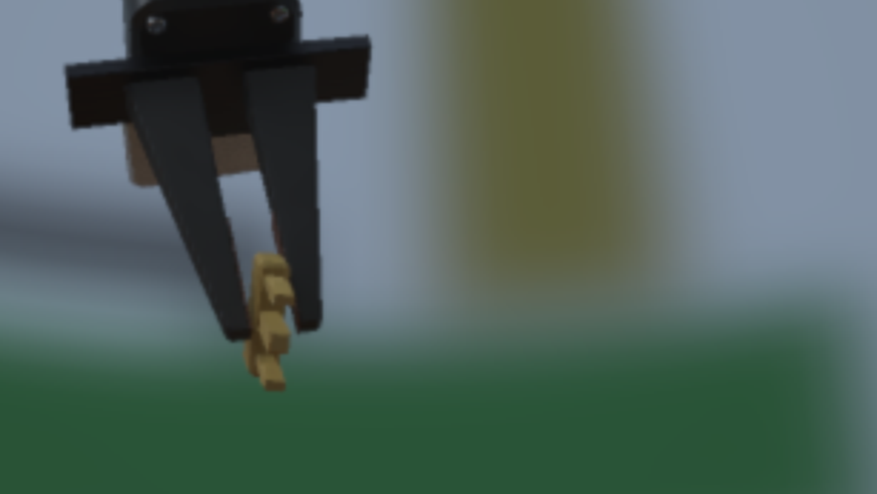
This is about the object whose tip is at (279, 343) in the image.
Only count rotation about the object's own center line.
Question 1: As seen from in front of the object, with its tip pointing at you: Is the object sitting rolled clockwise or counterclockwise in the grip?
clockwise

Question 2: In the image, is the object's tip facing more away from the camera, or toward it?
toward

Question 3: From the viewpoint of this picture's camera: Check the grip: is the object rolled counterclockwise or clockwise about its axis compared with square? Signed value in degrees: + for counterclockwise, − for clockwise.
-12
